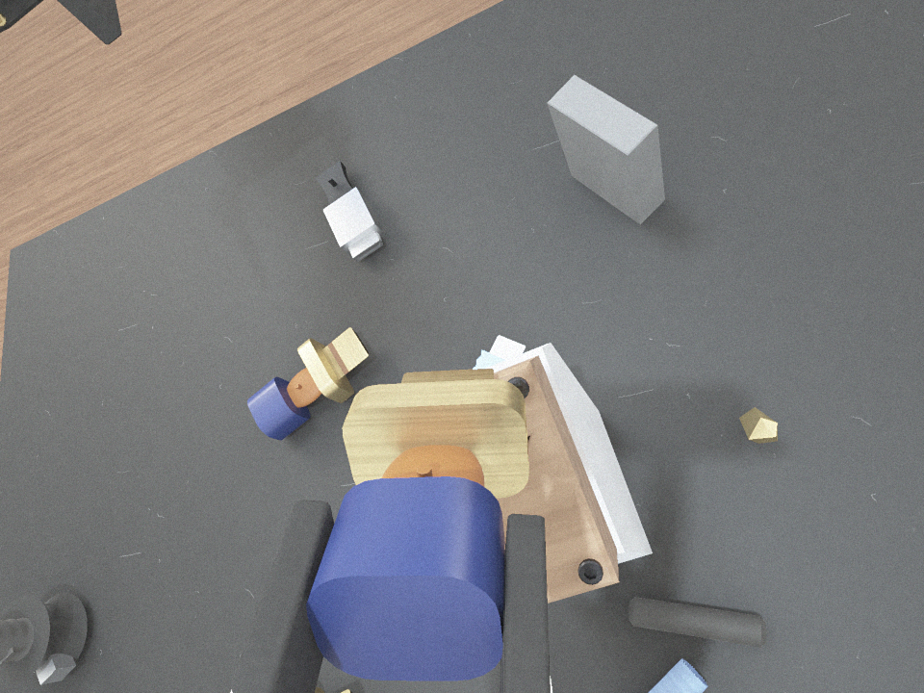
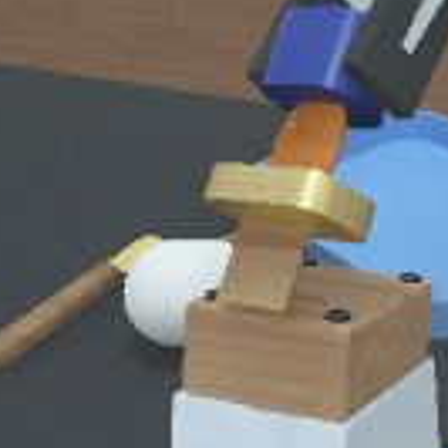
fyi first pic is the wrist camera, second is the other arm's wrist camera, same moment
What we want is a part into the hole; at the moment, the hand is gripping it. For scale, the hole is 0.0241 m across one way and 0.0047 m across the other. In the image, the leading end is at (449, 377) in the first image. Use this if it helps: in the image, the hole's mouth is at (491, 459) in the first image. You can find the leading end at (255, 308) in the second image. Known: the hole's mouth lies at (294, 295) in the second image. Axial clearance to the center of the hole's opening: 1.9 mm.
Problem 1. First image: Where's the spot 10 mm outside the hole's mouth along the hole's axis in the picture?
(484, 468)

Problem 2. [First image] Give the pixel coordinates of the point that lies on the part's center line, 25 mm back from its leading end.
(439, 435)

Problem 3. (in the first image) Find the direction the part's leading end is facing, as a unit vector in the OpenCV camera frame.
[0.08, -0.49, 0.87]

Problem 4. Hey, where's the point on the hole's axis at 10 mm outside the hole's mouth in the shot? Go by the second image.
(296, 258)

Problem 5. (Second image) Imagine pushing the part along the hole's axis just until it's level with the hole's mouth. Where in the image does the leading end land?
(254, 316)

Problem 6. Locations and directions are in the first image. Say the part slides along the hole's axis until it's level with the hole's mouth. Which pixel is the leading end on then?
(451, 376)

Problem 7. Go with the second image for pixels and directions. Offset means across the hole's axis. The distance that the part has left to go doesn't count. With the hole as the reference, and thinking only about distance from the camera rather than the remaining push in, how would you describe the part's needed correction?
Further from the camera

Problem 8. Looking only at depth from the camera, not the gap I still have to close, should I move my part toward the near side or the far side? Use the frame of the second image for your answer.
Toward the far side.

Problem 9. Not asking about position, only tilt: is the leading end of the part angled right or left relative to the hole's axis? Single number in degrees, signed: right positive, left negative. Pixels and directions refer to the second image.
-14

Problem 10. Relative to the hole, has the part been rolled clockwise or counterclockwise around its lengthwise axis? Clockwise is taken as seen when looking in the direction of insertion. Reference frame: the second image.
clockwise

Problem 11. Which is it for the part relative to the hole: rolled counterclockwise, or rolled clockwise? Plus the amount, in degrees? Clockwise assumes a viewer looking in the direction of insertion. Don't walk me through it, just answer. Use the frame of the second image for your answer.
20° clockwise

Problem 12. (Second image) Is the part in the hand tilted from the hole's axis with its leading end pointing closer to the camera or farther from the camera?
closer

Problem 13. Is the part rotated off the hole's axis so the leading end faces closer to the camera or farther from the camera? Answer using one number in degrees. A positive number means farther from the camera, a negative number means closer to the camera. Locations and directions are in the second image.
-23

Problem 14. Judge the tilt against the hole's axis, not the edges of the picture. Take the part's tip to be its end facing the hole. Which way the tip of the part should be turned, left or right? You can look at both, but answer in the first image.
It should be turned to the right.

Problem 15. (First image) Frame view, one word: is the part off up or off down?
up

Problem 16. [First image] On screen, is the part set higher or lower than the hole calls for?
higher
